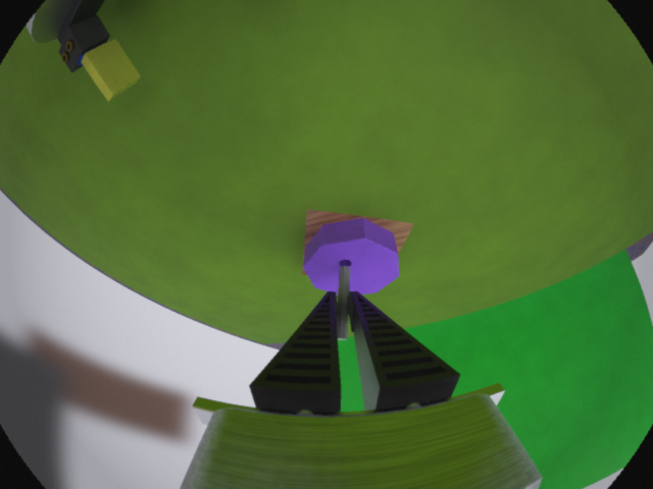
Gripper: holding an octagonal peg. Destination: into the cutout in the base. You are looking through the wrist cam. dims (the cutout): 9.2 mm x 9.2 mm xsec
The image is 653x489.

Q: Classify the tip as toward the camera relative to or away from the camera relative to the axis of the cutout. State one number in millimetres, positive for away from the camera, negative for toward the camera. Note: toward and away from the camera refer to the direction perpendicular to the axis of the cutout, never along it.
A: 1
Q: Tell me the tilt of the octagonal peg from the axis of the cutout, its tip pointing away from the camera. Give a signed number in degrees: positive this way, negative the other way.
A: -10
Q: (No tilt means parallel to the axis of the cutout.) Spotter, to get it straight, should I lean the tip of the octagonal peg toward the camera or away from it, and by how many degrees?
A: Away from the camera, 10°
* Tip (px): (344, 268)
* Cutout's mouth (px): (345, 263)
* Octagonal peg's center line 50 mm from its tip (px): (341, 335)
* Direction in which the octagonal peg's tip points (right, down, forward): [0.08, -0.84, 0.53]
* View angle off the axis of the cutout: 53°
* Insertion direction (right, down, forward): [0.04, -0.74, 0.67]
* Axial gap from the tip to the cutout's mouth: 4 mm
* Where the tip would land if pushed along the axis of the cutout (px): (344, 264)
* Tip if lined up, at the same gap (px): (345, 267)
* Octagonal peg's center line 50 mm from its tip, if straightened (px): (345, 331)
